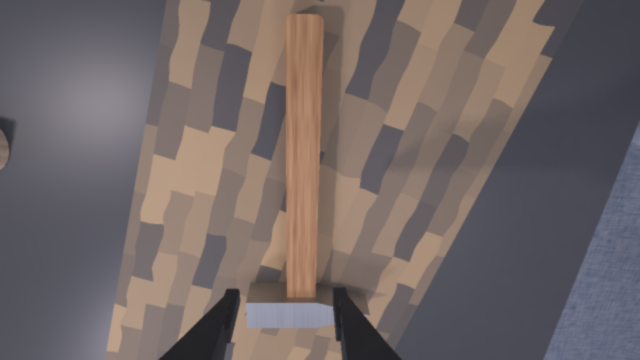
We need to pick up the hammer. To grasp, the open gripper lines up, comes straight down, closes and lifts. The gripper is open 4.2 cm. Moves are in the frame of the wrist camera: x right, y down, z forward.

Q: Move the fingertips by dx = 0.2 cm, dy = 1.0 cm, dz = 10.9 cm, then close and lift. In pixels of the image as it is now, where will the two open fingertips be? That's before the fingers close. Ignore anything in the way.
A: [273, 264] and [330, 263]

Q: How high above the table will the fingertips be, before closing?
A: 2.6 cm

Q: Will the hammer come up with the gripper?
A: No.

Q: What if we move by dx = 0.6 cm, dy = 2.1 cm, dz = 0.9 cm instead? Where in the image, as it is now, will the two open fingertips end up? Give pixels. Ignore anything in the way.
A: [255, 334] and [343, 332]

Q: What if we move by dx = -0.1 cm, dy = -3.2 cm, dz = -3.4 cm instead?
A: [218, 235] and [332, 234]

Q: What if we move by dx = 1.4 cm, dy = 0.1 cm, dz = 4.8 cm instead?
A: [281, 271] and [353, 270]

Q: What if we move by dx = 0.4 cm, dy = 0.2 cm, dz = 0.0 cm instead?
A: [248, 299] and [340, 298]

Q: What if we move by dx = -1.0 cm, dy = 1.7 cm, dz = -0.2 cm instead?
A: [216, 334] and [309, 333]

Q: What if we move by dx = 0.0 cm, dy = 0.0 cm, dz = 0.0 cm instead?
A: [240, 294] and [332, 293]

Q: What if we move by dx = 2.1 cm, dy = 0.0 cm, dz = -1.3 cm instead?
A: [284, 304] and [383, 303]
